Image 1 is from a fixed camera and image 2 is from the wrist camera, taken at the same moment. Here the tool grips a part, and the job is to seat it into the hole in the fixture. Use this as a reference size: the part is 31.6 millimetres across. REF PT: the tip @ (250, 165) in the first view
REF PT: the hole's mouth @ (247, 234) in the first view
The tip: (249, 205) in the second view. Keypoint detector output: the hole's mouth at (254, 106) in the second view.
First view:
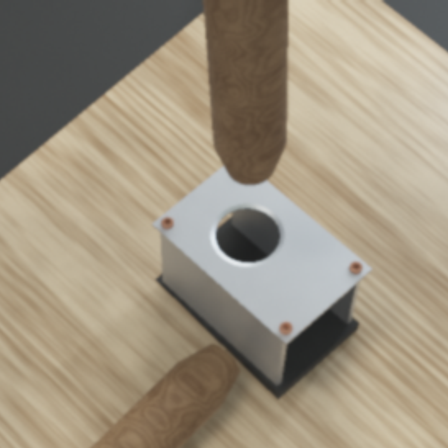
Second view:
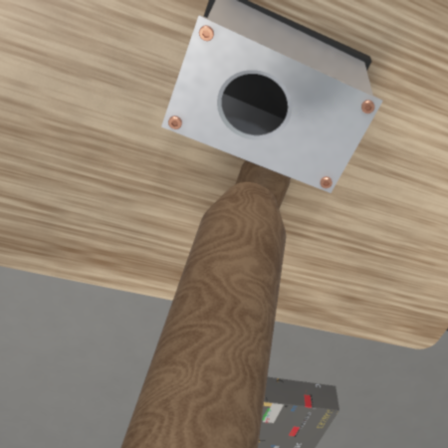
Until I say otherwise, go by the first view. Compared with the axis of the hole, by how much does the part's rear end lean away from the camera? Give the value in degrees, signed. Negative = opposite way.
+1

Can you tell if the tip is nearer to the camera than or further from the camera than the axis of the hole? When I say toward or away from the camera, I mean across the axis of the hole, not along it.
nearer

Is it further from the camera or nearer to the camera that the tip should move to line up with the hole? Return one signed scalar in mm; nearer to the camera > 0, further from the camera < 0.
-10

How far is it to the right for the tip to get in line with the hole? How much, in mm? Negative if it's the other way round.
+1

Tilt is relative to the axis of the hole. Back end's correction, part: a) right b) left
a

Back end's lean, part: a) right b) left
b
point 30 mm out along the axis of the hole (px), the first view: (249, 201)
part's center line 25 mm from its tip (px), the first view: (249, 130)
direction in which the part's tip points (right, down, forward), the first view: [0.12, 0.44, 0.89]
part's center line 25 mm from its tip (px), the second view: (240, 244)
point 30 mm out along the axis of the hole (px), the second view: (250, 134)
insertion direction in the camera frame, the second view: [-0.06, -0.60, 0.80]
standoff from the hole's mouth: 73 mm
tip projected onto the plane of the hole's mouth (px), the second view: (260, 124)
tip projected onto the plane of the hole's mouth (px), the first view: (245, 251)

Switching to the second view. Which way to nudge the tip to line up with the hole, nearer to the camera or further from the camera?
nearer

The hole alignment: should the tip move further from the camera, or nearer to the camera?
nearer

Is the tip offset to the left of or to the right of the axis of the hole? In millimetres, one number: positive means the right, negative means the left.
+4

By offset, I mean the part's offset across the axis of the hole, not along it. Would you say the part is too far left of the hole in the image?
No
